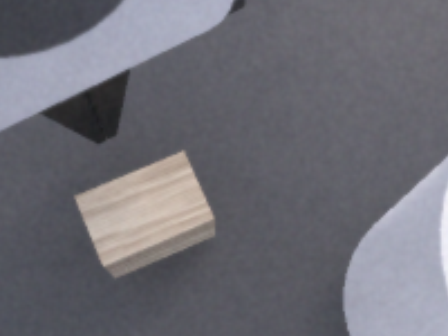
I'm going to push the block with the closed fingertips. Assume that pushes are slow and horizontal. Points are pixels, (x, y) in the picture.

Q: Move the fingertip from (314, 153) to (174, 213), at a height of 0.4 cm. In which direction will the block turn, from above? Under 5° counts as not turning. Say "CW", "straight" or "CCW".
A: straight

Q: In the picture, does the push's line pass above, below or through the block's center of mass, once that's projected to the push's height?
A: Through it

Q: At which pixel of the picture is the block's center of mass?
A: (148, 217)

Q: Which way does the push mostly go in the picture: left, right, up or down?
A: left
